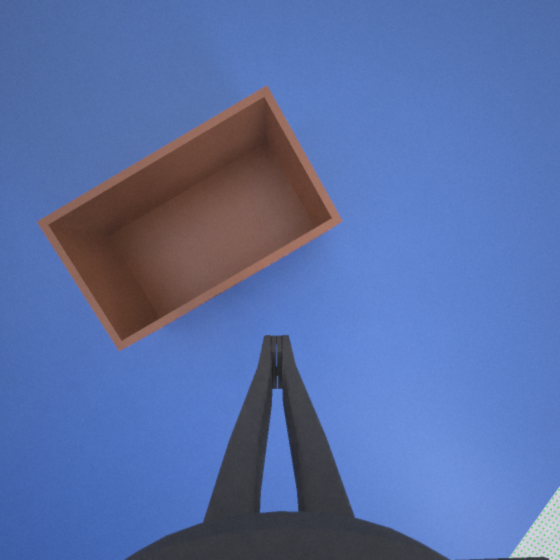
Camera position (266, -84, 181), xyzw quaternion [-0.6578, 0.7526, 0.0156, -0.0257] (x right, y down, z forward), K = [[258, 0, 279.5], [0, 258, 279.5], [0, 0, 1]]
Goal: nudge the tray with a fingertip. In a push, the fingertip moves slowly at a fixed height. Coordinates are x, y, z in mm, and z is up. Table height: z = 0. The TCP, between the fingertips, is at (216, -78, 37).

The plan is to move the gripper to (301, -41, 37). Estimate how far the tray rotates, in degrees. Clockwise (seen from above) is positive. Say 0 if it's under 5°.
0

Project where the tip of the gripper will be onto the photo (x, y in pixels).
(188, 212)
